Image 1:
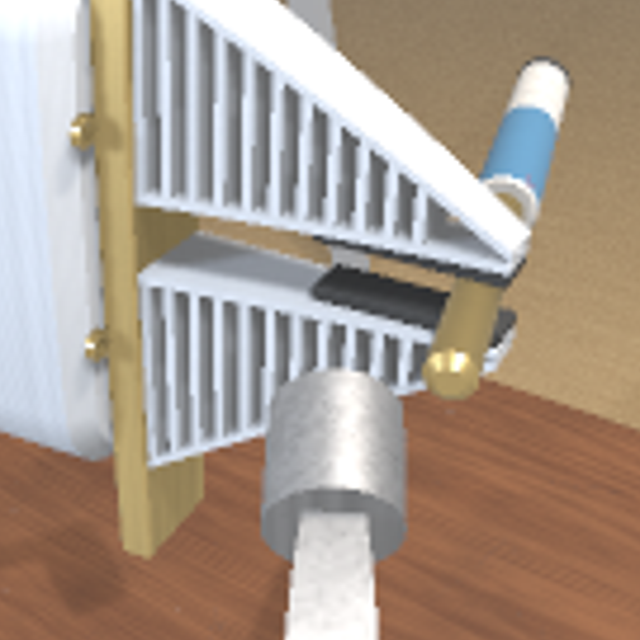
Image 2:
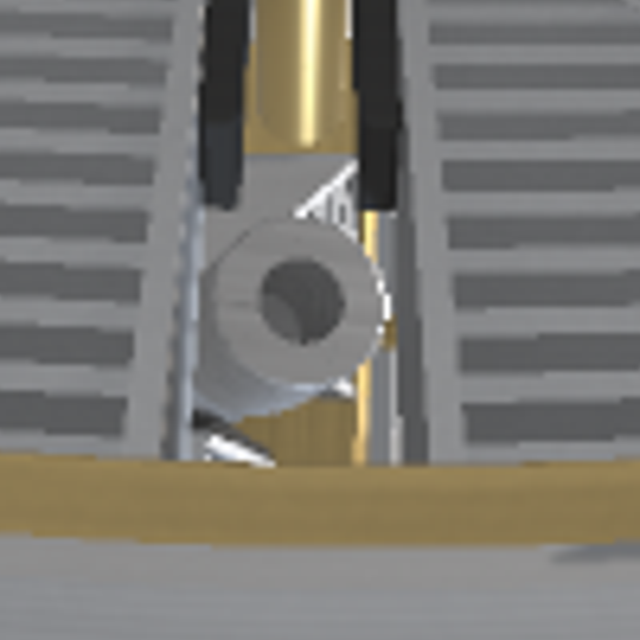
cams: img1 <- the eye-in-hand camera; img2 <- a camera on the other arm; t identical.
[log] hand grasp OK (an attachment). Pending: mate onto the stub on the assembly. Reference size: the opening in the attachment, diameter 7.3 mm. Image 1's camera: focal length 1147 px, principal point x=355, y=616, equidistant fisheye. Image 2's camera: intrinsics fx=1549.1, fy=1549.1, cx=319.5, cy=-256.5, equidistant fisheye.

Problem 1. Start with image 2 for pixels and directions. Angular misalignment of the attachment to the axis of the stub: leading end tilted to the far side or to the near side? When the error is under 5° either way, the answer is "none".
near side
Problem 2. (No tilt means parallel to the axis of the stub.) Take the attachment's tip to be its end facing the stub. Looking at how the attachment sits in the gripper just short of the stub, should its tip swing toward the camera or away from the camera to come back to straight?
Its tip should swing 14° away from the camera.
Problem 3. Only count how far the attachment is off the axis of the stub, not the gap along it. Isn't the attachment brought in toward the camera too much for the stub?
Yes
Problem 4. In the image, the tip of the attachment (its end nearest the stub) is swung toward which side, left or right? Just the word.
right
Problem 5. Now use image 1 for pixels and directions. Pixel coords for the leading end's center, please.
x=335, y=412
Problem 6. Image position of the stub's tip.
x=448, y=382
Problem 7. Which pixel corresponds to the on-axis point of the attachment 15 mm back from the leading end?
x=333, y=525
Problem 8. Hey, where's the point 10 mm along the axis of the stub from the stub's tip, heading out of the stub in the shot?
x=434, y=429
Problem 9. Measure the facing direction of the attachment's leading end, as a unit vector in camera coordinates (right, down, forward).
[0.01, -0.86, 0.50]
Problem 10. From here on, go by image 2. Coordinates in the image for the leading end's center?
x=301, y=300
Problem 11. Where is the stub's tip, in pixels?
x=299, y=118
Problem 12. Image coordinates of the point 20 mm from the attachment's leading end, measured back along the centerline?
x=241, y=345
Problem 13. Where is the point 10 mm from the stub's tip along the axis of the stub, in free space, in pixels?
x=298, y=183
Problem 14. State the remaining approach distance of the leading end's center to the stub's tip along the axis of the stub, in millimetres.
10.9 mm
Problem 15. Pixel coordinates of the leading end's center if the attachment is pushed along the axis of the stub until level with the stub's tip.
x=303, y=236
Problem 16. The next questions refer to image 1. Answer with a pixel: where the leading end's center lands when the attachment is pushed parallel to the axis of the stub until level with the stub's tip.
x=358, y=363
